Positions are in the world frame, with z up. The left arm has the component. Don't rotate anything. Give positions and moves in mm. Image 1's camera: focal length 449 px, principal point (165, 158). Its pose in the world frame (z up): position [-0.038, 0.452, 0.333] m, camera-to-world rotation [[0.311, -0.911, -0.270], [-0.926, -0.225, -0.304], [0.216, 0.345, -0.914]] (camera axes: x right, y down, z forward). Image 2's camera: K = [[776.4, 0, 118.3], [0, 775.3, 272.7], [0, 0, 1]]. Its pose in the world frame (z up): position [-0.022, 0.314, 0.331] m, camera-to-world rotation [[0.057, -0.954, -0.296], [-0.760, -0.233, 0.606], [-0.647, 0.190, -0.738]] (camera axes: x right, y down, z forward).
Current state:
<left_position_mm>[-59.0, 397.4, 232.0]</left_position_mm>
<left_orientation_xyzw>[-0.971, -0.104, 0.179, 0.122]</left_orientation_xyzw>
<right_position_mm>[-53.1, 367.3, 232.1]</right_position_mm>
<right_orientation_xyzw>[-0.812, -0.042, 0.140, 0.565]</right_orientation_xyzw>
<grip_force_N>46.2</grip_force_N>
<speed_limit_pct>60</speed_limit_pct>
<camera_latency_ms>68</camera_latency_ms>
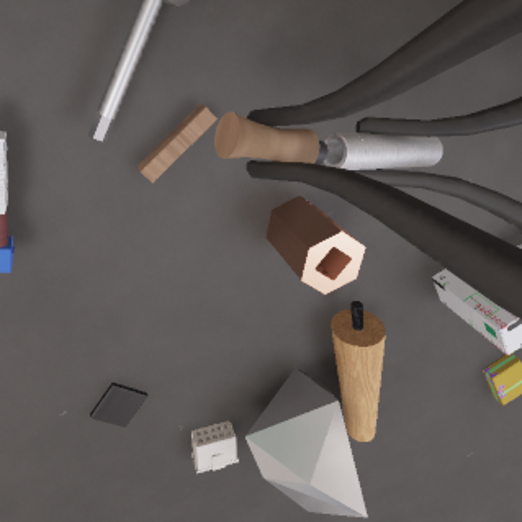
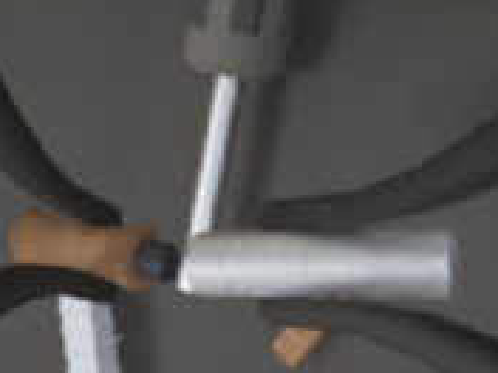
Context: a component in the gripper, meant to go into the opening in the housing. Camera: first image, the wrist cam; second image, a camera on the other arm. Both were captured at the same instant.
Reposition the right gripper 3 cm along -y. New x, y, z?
[-53.1, 337.3, 232.1]
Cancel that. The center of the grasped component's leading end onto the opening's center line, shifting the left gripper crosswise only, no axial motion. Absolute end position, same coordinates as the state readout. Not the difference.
[-58.9, 397.4, 232.1]
